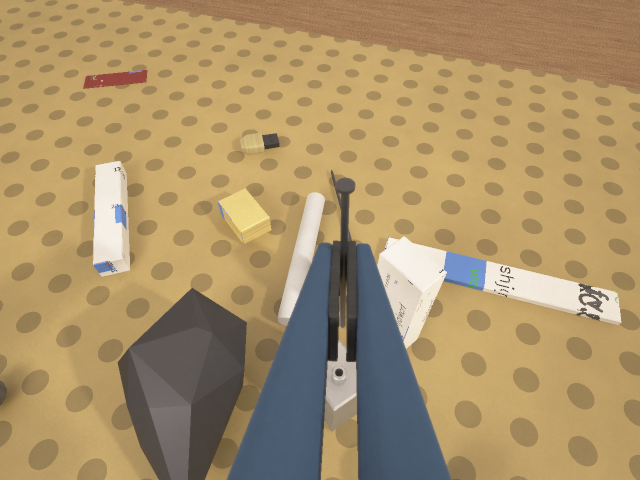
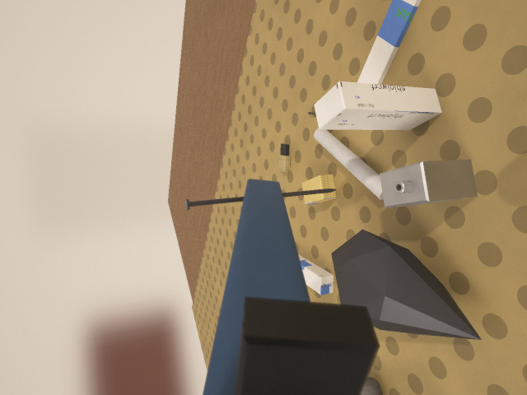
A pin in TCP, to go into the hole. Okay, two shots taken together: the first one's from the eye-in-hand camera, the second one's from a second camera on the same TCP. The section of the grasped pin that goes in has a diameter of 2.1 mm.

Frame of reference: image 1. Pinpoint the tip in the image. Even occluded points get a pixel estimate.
x=342, y=328
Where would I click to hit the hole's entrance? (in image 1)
x=339, y=372
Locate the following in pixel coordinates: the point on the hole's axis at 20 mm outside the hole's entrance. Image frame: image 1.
x=341, y=354
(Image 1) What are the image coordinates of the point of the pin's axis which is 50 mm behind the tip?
x=344, y=244
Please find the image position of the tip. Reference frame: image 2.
x=336, y=189
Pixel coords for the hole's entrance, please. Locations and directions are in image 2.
x=398, y=187
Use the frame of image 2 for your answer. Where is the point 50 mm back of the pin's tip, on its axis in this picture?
x=238, y=199
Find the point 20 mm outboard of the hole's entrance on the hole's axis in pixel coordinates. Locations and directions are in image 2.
x=368, y=189
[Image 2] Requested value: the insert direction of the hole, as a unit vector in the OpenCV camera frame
[0.91, -0.07, 0.41]
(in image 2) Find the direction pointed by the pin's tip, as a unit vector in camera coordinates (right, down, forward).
[0.92, -0.09, 0.38]
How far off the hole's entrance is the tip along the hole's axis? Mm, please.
37.8 mm
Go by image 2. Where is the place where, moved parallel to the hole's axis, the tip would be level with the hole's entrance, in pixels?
x=394, y=185
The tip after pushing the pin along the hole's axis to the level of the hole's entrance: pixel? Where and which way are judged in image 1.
x=338, y=365
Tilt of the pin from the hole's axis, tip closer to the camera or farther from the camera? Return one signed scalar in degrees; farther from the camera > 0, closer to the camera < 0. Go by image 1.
-1
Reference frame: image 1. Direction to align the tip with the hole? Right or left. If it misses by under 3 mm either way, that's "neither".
neither
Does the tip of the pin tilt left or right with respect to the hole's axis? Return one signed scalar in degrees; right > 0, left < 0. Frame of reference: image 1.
2
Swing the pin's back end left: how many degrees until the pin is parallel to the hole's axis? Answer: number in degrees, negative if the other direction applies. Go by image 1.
-2
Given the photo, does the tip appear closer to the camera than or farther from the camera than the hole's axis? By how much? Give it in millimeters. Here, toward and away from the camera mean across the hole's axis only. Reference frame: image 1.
Farther, 2.9 mm
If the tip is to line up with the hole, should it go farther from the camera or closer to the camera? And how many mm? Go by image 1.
Closer, 2.9 mm
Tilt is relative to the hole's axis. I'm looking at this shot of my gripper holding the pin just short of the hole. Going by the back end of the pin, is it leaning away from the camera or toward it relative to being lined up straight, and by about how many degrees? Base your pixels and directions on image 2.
Away from the camera, 2°
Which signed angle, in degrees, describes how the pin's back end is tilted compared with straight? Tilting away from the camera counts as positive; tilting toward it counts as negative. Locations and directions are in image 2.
+2°
